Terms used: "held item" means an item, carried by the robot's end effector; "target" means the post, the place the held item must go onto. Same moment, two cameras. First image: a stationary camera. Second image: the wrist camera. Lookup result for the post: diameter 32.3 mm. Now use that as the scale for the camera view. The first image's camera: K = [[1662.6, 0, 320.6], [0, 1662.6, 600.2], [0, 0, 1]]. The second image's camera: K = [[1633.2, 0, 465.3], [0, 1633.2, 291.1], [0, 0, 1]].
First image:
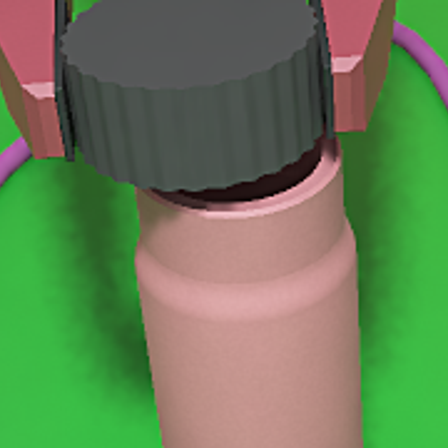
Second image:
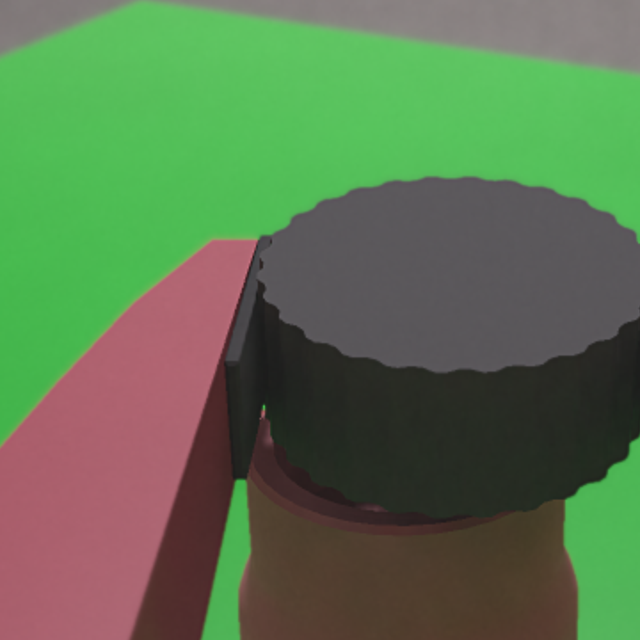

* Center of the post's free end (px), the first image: x=236, y=152
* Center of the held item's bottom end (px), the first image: x=201, y=128
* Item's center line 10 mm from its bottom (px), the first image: x=193, y=65
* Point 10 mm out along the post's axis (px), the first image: x=230, y=94
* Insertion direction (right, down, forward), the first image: [0.04, 0.67, 0.74]
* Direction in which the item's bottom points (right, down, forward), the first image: [0.06, 0.73, 0.68]
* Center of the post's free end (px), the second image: x=406, y=438
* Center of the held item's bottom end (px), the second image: x=455, y=400
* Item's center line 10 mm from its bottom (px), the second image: x=456, y=313
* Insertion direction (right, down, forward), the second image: [0.00, 0.90, 0.43]
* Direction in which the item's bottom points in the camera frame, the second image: [-0.01, 0.86, 0.51]
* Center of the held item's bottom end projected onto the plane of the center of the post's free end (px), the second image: x=455, y=439
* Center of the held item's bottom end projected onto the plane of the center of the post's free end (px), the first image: x=203, y=154
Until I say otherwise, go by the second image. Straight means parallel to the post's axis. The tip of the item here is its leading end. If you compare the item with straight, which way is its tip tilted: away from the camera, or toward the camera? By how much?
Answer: Away from the camera, 5 degrees
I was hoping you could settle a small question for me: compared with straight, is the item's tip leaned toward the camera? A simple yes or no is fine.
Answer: No
